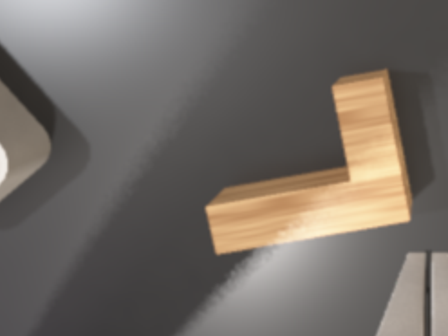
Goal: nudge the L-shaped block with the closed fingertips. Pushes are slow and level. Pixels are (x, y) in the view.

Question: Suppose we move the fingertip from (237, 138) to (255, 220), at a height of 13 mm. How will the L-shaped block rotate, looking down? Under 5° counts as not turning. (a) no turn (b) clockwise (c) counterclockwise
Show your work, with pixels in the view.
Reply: In the view, it goes mostly down.
The center of mass is at (331, 177).
The push's line passes left of the center of mass.
Pushing down, left of the center of mass, turns it counterclockwise.
Answer: c
